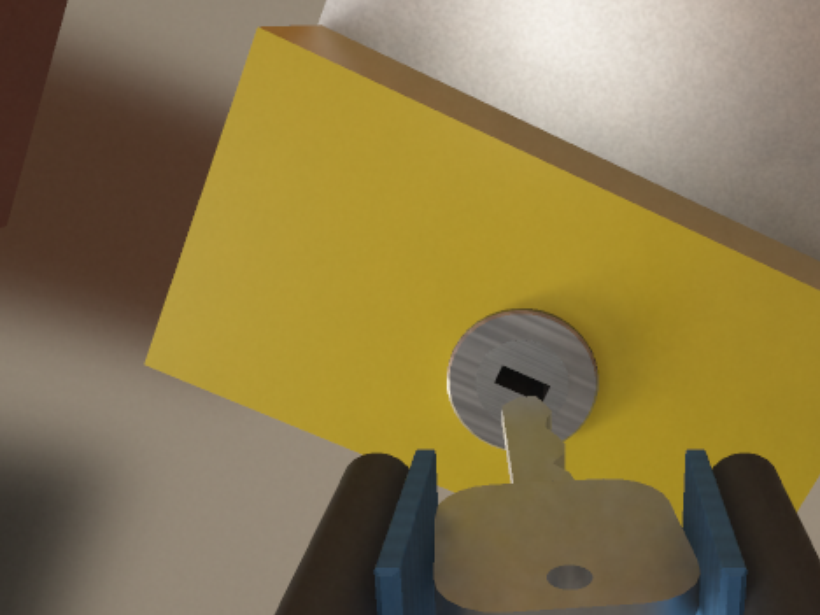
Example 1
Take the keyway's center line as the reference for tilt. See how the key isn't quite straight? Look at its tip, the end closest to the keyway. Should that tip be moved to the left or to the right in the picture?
Right
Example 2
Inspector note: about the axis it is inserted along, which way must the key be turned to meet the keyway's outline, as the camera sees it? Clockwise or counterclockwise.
clockwise
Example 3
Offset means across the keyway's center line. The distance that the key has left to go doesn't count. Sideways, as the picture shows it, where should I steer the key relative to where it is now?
Further left
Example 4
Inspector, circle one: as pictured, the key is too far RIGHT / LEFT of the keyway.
Right
